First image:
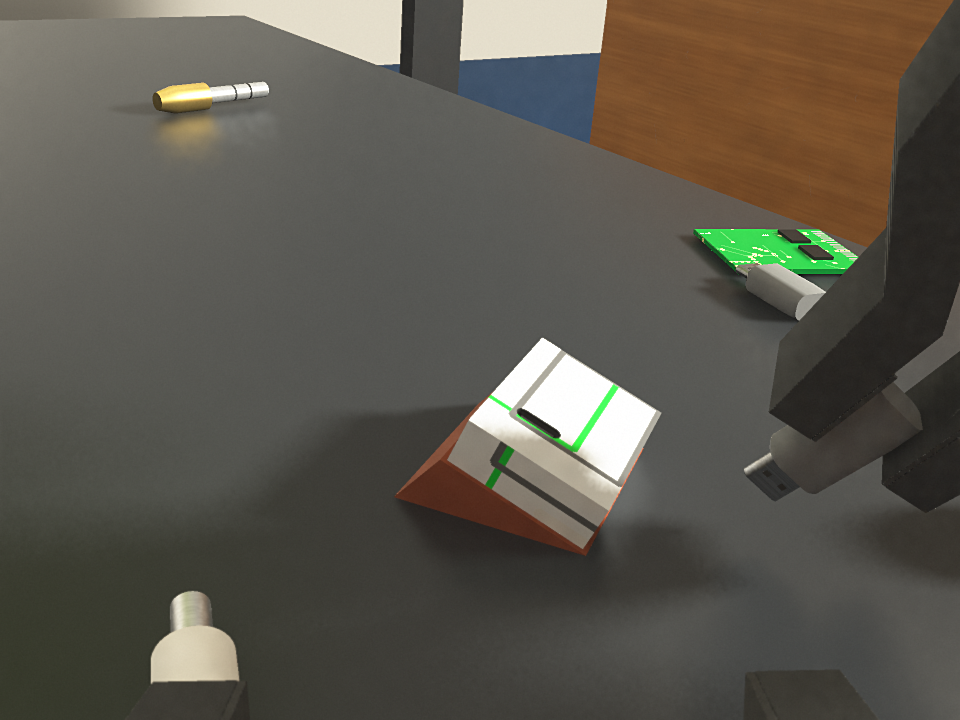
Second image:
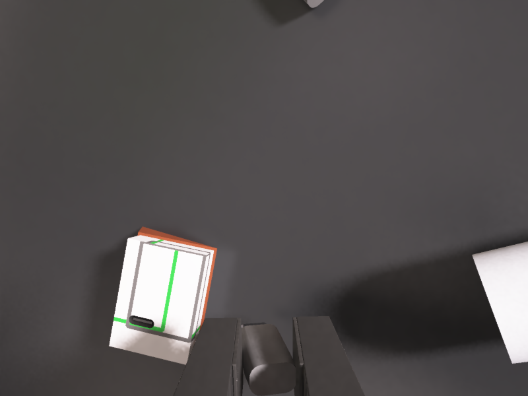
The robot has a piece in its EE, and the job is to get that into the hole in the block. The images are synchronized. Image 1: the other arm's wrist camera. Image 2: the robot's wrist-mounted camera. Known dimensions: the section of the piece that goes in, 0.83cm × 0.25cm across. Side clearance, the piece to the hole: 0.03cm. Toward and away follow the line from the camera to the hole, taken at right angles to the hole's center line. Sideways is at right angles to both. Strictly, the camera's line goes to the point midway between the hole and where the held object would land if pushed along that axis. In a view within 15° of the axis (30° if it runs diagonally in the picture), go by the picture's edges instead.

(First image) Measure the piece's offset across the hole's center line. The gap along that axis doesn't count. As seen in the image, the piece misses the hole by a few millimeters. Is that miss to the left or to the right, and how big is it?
To the right, 36.7 mm
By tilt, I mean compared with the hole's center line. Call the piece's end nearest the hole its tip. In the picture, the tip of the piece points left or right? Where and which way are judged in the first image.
left
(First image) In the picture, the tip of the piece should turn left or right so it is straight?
right
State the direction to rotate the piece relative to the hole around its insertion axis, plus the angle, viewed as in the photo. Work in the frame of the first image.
clockwise, 11°
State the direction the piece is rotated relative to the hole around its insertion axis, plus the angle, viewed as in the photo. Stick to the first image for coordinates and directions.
counterclockwise, 11°
